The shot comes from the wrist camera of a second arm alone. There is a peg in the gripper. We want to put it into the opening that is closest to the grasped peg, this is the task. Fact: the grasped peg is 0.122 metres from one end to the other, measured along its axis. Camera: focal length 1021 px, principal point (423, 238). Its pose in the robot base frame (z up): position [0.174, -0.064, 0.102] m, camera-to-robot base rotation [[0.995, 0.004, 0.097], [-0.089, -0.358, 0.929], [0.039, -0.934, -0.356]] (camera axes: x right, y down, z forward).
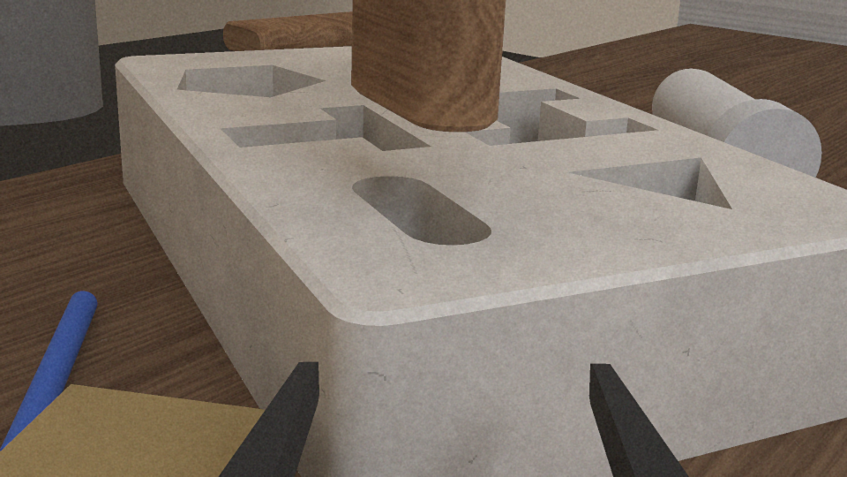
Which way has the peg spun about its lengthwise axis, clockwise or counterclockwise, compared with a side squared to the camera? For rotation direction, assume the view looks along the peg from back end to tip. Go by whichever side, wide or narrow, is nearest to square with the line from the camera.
Counterclockwise
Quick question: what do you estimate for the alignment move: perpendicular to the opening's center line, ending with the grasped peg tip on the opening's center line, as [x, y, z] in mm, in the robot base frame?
[0.8, 4.8, 0.0]
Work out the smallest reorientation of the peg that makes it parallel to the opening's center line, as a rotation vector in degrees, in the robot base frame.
[1, 0, 0]
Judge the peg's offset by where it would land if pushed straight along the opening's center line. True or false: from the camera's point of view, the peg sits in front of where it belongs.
True
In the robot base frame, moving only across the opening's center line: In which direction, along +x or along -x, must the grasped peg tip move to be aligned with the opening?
+x
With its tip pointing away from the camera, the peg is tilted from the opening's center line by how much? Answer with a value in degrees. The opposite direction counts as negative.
-1
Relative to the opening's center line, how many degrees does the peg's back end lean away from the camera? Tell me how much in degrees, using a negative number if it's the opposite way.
+1
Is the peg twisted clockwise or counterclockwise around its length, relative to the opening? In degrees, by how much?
0°
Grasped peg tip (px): (420, 106)
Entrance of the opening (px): (418, 207)
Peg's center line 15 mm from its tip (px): (423, 20)
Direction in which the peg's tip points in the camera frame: [-0.04, 0.94, 0.34]
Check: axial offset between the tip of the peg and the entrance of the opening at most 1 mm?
No
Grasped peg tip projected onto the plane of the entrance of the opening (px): (415, 216)
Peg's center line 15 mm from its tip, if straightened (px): (423, 20)
